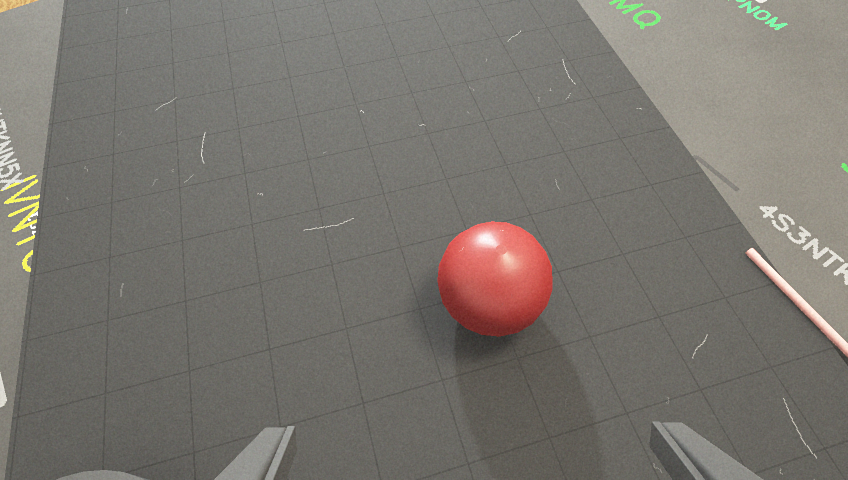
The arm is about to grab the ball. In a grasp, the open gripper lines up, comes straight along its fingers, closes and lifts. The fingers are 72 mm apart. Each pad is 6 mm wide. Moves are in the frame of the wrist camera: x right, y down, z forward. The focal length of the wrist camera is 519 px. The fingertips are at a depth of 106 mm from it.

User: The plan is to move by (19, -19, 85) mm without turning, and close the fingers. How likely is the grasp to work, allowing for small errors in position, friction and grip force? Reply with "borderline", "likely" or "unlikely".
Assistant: likely

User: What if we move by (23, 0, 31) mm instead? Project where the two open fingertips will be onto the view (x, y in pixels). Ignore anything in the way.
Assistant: (413, 392) and (686, 389)

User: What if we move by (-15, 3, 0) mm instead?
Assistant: (222, 453) and (576, 449)

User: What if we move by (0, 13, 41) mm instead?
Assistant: (332, 426) and (586, 423)

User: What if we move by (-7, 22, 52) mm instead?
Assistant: (314, 445) and (551, 442)
